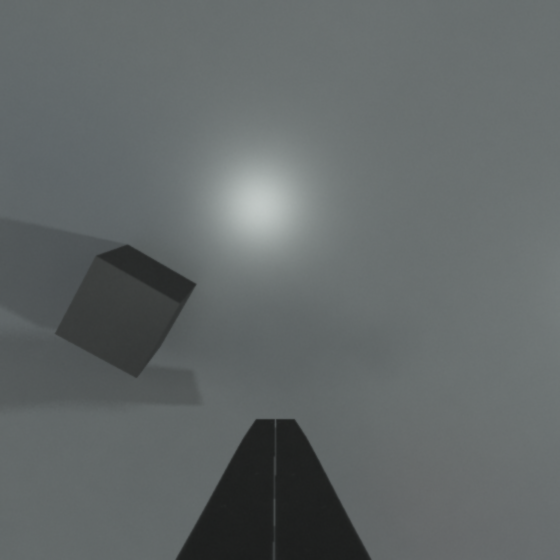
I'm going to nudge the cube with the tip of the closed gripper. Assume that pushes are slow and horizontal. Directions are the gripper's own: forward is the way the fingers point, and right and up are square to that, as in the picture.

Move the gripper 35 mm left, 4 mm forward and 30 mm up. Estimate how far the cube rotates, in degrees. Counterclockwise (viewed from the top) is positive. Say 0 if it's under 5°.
0

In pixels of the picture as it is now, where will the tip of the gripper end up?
(149, 334)

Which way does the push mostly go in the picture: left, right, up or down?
left

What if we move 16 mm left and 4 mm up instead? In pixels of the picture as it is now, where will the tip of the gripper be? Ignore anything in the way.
(220, 421)
